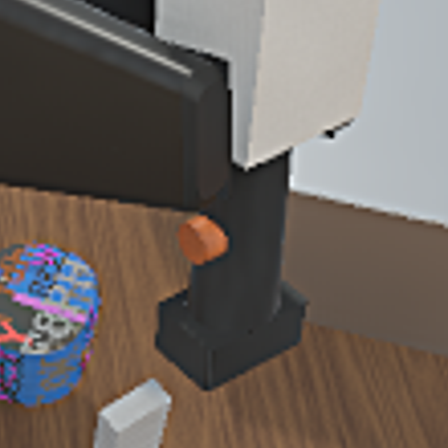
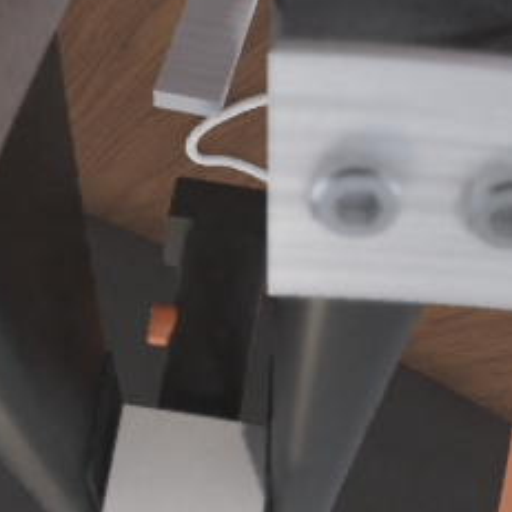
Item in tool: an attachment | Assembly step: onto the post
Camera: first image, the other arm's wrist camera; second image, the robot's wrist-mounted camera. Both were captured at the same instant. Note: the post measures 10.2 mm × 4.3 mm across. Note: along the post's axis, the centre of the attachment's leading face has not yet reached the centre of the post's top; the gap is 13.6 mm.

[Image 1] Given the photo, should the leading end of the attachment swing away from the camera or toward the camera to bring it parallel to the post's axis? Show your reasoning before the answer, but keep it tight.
If it were straight, the attachment would be seen about 34° from end-on
It's seen about 47° from end-on
Its rear end leans 47 - 34 = 13° away from the camera, so its leading end points toward the camera
Final answer: Away

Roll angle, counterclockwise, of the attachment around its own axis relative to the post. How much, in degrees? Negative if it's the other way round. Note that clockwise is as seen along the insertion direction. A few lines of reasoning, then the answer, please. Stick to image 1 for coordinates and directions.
Across its leading end, its midline runs from (200, 322) to (255, 368)
Matched to the post, that would run from (199, 323) to (256, 368)
So it's rolled about 2° clockwise
Final answer: -2

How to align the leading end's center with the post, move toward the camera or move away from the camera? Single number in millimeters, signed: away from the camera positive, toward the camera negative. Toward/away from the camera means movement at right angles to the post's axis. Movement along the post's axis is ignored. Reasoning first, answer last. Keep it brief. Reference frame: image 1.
Image 1: leading end at (227, 345), post at (135, 405)
Image 2: leading end at (232, 208), post at (186, 104)
Let g be the gap along the axis, d the offset away from image 1's camera, and s the offset to the right in image 1
s ≈ 10.5 mm
In image 1 it looks 10.9 mm out along the axis: 0.51 g + 0.86 d - 0.04 s = 10.9
In image 2 it looks 13.1 mm out along the axis: 0.83 g - 0.42 d + 0.37 s = 13.1
Solving: g = 13.7 mm, d = 5.1 mm
Final answer: -5.1

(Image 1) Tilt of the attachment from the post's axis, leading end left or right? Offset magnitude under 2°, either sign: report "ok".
Right

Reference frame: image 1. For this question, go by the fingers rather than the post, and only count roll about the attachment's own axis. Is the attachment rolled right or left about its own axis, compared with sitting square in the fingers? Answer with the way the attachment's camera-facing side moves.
Left
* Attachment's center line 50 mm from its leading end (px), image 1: (262, 34)
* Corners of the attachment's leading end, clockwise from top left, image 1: (152, 347), (246, 298), (302, 343), (206, 395)
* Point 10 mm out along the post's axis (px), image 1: (143, 369)
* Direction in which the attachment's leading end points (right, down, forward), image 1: [0.07, 0.73, 0.68]
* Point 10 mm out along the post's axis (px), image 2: (169, 157)
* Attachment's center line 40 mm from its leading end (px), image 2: (192, 448)
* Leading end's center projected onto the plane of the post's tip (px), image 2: (252, 136)
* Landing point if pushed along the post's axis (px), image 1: (212, 394)

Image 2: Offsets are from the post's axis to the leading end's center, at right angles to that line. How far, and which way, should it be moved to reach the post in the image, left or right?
11.1 mm left

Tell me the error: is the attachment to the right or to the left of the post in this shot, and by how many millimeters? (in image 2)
To the right, 11.1 millimeters
